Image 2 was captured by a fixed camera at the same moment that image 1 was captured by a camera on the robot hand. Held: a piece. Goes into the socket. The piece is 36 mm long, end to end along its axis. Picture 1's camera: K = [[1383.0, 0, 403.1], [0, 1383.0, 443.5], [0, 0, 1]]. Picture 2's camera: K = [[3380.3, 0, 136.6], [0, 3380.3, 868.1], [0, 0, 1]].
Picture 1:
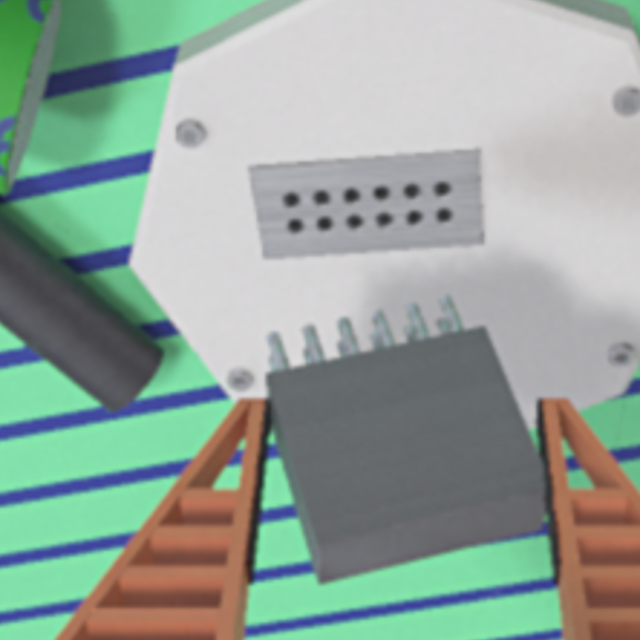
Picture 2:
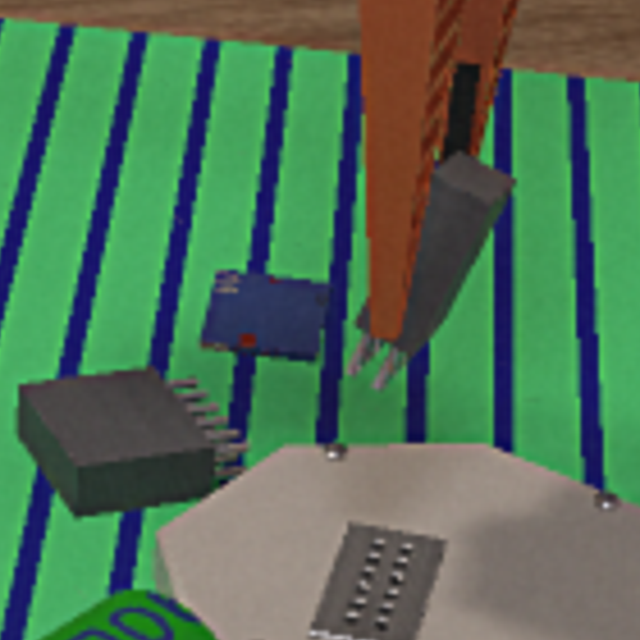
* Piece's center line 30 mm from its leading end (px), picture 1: (422, 502)
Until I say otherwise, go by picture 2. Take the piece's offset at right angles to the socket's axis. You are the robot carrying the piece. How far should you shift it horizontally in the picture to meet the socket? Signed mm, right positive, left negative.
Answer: +5.2 mm
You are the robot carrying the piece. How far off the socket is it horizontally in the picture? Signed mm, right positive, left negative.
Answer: -5.2 mm
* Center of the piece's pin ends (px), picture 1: (360, 328)
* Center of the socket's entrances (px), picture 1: (368, 208)
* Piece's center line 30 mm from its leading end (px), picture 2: (459, 206)
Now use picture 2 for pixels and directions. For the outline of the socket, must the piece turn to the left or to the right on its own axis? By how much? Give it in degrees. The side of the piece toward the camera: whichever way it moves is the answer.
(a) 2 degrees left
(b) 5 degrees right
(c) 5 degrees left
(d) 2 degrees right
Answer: b
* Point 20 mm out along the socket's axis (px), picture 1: (365, 274)
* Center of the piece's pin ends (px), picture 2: (376, 367)
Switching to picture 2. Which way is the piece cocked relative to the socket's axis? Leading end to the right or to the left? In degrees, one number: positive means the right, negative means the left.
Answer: -20
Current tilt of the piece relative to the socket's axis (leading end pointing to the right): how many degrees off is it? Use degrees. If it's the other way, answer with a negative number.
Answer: -20
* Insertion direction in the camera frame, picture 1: [0.00, -0.65, 0.76]
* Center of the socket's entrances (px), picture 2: (379, 584)
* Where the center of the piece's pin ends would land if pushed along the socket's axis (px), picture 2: (350, 578)
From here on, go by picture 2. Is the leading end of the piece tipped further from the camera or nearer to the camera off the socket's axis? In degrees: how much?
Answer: Nearer, 14 degrees
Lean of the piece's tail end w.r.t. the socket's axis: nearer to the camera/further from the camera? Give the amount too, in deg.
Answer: Further, 14 degrees
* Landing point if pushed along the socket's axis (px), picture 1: (366, 181)
